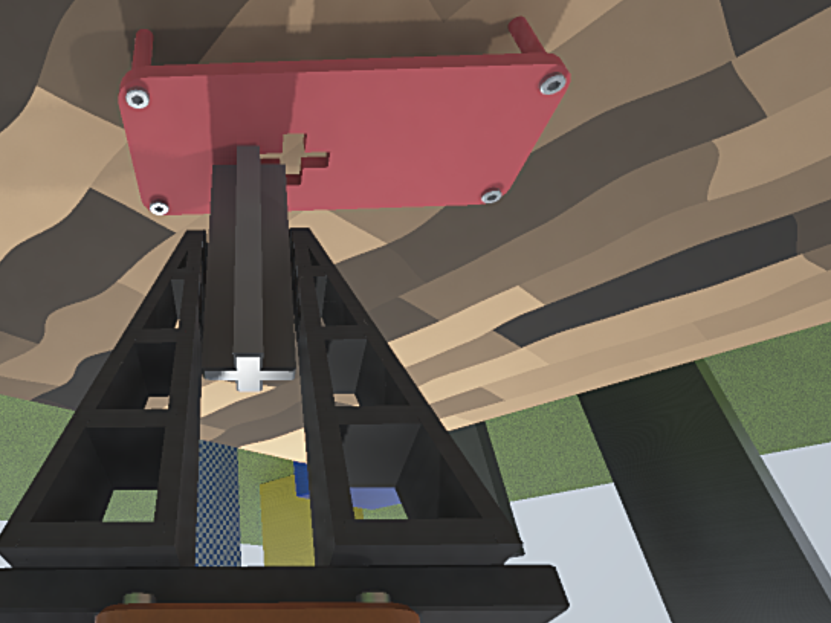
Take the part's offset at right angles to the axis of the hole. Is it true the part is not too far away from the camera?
No
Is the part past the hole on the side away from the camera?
Yes
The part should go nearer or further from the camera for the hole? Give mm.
Nearer, 1 mm.
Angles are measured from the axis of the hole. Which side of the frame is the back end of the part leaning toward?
Left
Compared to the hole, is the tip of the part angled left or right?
Right.
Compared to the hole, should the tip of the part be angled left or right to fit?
Left.
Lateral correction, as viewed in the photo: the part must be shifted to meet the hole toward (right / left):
Right
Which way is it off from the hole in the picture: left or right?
Left
